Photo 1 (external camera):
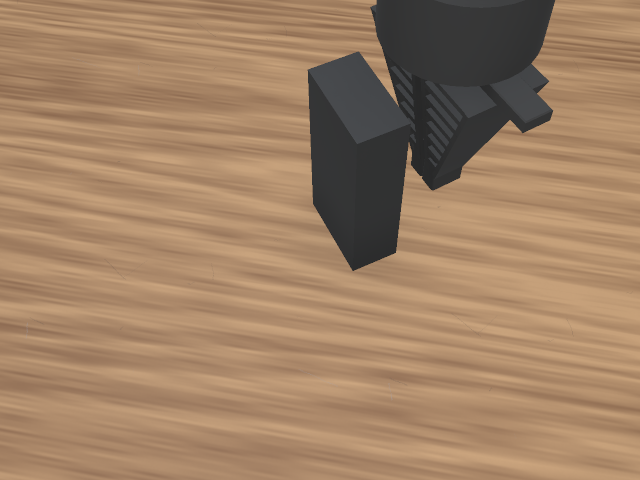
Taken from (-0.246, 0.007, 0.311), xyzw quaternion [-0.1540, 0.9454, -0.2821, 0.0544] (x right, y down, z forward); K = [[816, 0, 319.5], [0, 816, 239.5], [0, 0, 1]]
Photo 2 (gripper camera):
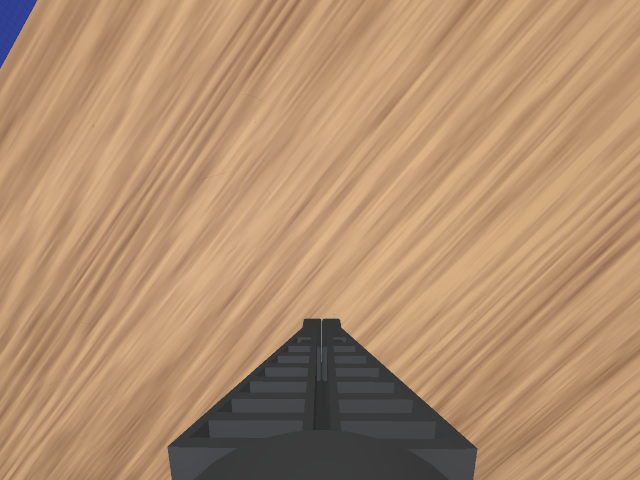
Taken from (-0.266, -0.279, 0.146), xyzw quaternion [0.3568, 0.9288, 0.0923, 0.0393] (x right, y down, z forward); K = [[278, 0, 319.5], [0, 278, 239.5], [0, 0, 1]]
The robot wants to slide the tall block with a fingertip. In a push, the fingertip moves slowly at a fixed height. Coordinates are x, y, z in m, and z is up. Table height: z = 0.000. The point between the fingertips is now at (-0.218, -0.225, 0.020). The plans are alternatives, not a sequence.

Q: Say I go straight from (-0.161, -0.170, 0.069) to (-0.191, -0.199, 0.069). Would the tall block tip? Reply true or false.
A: true

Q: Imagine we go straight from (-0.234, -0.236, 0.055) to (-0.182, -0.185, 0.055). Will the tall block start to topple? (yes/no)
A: yes

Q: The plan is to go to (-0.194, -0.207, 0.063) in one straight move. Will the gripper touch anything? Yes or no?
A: Yes
